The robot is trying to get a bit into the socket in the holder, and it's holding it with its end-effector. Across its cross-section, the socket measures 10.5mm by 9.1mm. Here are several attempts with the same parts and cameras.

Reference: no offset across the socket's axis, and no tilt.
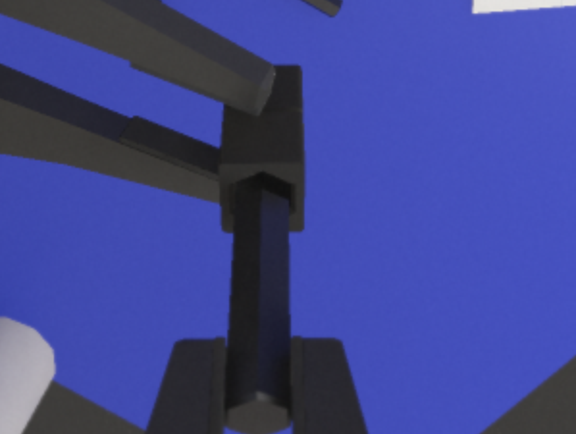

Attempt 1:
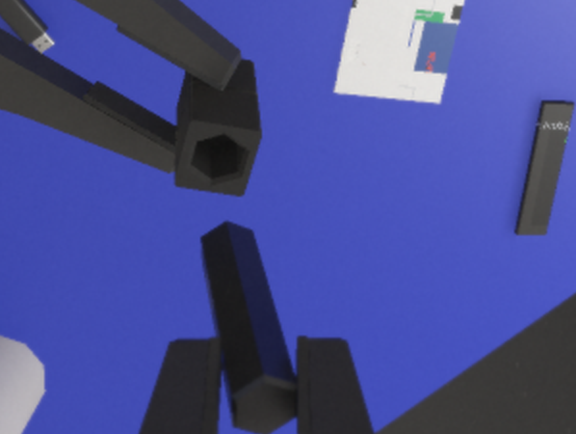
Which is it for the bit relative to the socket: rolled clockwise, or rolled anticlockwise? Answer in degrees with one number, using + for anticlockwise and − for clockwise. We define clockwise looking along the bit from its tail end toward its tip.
15
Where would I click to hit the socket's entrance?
(217, 159)
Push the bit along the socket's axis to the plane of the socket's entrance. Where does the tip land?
(222, 152)
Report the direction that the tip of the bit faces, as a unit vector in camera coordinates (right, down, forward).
[-0.21, -0.33, 0.92]

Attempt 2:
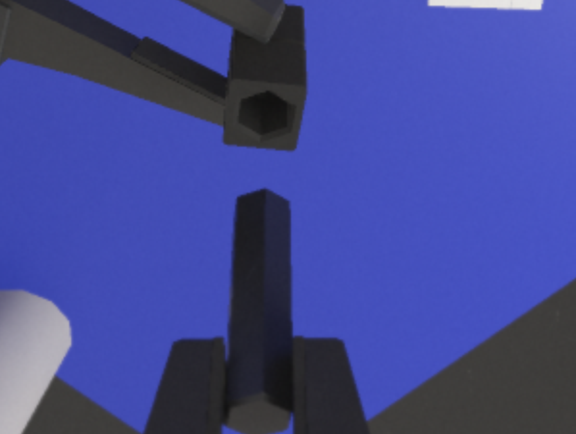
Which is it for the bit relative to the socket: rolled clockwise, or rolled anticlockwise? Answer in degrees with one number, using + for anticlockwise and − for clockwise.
0
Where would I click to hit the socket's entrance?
(264, 116)
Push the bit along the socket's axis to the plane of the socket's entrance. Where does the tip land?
(263, 115)
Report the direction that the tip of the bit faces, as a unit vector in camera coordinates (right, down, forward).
[-0.02, -0.56, 0.83]

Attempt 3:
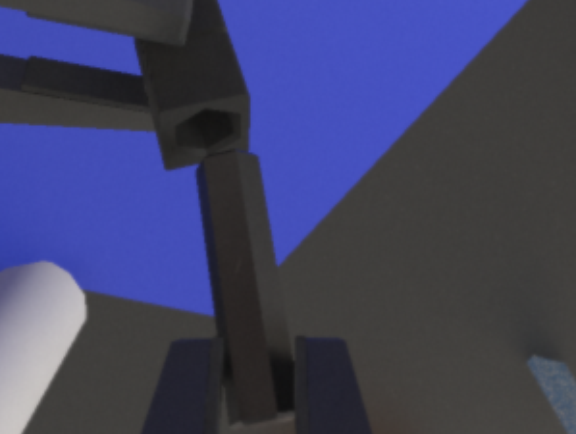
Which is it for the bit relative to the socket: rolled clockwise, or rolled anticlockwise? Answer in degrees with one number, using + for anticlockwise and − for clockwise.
-14
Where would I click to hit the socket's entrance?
(206, 133)
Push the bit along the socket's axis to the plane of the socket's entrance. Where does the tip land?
(217, 131)
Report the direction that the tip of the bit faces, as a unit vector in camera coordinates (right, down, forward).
[-0.18, -0.87, 0.47]

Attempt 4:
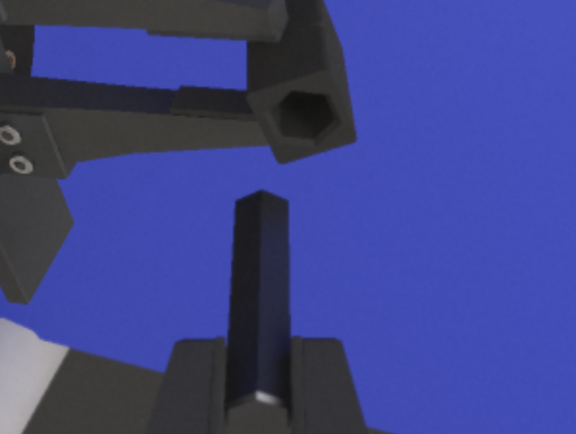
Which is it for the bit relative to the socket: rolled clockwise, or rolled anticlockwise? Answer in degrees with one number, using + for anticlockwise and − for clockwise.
-20
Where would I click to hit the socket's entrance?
(302, 118)
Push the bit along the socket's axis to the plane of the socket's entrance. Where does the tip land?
(261, 182)
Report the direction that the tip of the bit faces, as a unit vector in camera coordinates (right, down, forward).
[-0.02, -0.55, 0.84]
